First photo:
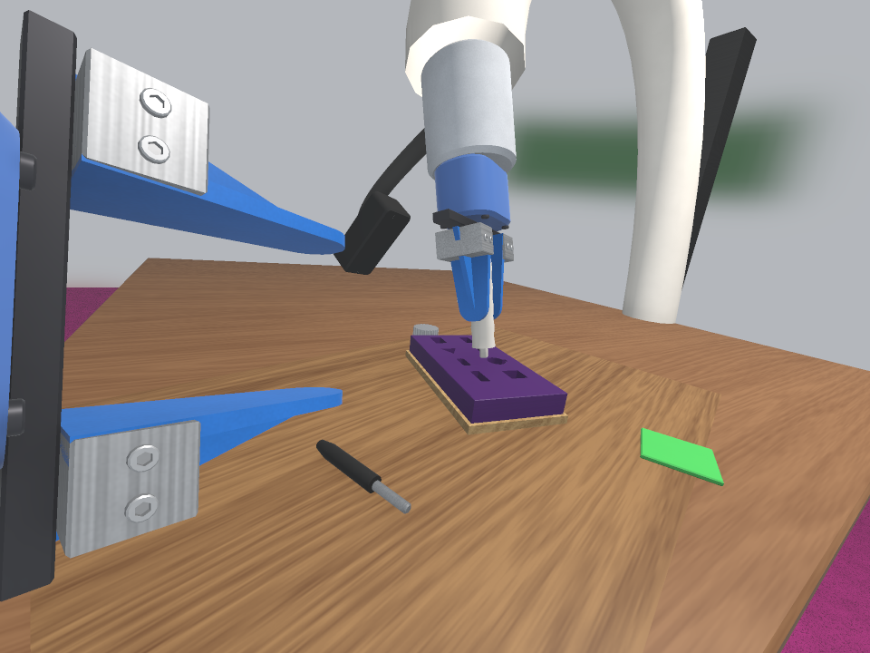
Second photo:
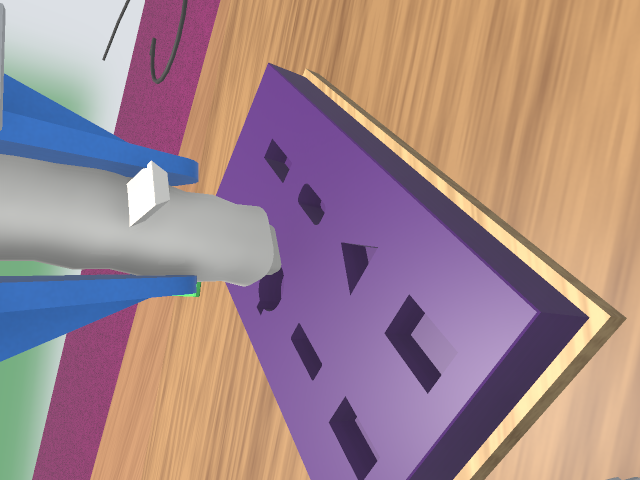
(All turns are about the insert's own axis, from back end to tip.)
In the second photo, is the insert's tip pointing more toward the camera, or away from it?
away
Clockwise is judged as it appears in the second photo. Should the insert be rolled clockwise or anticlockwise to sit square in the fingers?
clockwise
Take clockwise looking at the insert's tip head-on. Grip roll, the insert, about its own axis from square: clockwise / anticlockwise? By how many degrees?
clockwise, 22°
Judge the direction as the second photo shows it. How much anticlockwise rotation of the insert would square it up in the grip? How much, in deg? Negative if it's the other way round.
-22
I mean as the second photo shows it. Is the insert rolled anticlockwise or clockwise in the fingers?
anticlockwise
